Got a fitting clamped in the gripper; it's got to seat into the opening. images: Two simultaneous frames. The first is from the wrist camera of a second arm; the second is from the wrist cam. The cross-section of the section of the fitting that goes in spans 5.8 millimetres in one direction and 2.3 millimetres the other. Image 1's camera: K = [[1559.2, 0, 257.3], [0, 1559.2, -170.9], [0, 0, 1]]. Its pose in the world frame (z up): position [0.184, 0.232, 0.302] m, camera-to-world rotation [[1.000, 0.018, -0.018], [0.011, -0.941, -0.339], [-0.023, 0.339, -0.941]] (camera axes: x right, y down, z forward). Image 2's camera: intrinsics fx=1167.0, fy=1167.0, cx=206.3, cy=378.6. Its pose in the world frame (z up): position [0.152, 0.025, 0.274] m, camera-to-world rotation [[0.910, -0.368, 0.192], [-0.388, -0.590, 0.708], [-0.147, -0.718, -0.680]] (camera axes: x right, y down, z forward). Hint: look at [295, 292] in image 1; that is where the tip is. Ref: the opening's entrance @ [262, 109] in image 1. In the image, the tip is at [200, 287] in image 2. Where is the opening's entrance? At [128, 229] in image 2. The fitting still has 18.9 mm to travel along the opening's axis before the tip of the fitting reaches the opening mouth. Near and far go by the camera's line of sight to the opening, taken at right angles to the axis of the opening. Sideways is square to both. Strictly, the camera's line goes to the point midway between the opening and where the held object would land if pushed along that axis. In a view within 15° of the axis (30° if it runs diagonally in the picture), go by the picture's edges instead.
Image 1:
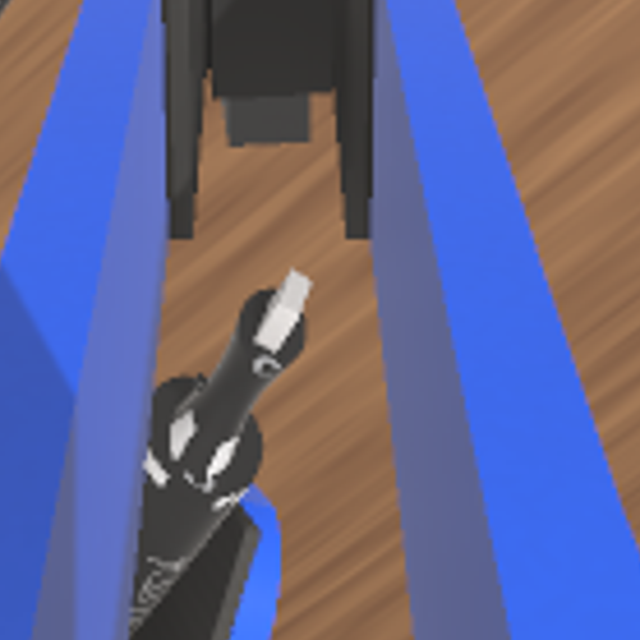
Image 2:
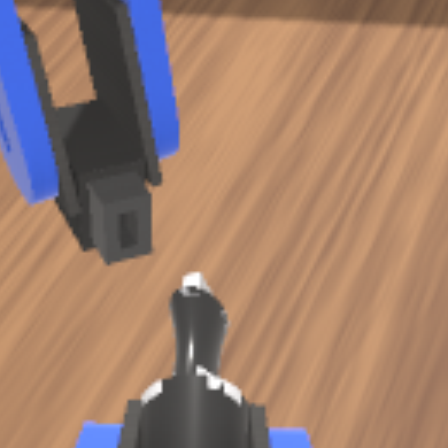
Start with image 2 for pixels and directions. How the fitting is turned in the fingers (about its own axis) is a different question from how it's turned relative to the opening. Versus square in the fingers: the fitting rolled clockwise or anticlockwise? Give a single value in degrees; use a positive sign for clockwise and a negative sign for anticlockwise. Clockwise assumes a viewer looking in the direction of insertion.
-22

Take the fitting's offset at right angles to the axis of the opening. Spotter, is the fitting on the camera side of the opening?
Yes

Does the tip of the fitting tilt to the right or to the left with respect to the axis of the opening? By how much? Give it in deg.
24° right

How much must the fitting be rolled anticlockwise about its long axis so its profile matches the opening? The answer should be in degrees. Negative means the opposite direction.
-22

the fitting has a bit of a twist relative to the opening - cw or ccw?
ccw
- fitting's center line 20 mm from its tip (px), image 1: [207, 428]
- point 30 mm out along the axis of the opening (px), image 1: [259, 361]
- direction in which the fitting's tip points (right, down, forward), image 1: [0.43, -0.80, -0.41]
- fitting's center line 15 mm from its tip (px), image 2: [197, 374]
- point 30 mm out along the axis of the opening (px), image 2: [212, 364]
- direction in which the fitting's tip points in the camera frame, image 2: [0.02, -0.76, 0.65]
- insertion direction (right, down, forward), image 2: [-0.40, -0.65, 0.65]
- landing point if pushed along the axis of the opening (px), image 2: [147, 208]
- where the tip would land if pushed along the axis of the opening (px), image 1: [299, 126]
